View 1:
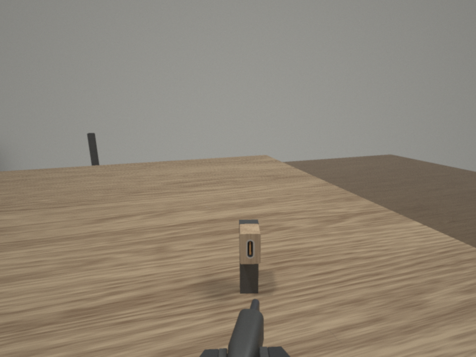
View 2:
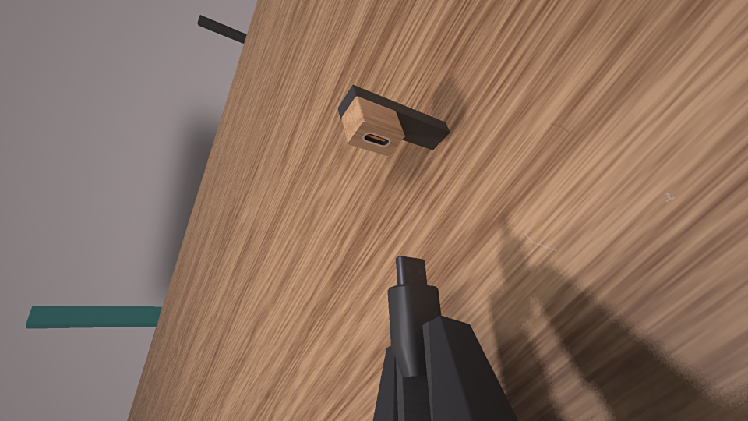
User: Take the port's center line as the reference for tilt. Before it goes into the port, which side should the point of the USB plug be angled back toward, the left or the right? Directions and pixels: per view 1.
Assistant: It should be angled back toward the left.

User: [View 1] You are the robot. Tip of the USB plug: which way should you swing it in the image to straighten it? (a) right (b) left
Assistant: b

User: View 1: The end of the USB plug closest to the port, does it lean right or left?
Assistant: It leans right.

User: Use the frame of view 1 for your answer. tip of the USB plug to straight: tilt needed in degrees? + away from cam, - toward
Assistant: -3°

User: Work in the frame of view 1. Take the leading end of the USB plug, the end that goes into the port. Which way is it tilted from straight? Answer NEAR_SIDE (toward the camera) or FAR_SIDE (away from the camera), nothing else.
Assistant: FAR_SIDE

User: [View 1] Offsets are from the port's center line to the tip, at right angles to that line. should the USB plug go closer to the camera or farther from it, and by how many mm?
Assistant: farther from the camera, 1 mm
